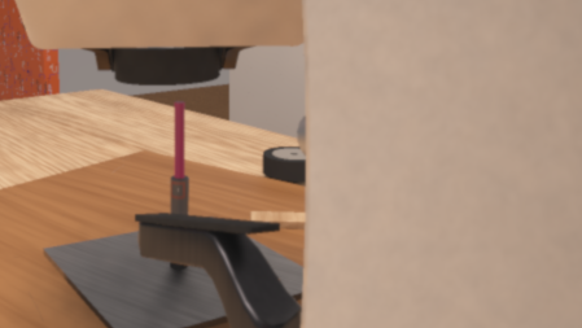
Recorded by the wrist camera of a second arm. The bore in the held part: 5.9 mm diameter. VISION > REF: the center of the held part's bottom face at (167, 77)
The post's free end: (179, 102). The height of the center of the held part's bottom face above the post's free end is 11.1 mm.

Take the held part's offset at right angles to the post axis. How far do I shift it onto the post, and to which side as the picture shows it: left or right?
5 mm to the right
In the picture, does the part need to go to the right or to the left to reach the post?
It needs to go to the right.
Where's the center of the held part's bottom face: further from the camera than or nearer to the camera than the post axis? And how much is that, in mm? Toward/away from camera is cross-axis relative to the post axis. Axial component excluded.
Can't tell exactly from this view: probably between 13 mm nearer and 1 mm further. I'd look again from closer, or from another side.
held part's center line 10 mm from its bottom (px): (166, 55)
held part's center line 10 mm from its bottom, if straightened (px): (167, 55)
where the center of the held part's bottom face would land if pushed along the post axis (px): (167, 102)
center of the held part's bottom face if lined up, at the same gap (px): (179, 77)
